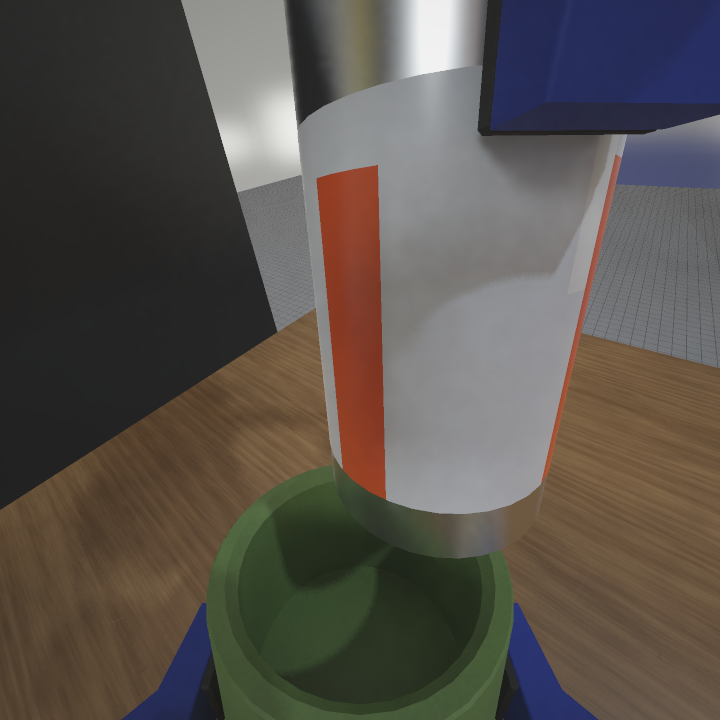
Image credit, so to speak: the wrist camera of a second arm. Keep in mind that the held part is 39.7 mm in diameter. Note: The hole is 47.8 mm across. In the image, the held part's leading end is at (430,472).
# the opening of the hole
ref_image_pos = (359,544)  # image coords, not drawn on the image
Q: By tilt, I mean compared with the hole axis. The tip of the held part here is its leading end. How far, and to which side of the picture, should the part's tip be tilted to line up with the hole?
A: 2° to the left
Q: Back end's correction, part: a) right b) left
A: a
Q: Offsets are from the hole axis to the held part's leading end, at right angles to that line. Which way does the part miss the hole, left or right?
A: right
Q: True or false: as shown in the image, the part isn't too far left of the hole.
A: True
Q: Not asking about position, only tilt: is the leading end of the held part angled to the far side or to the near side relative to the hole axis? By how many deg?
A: Far side, 7°
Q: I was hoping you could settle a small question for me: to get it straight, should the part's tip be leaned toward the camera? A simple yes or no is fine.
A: Yes
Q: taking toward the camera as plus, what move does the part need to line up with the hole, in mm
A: +6 mm
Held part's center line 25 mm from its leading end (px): (435,361)
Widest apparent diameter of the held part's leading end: 184 px
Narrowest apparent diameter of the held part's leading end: 128 px
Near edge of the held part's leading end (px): (438,554)
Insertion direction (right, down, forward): [0.00, 0.96, 0.29]
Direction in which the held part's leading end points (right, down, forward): [0.05, 0.92, 0.39]
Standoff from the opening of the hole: 14 mm
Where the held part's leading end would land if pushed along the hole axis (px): (426,527)
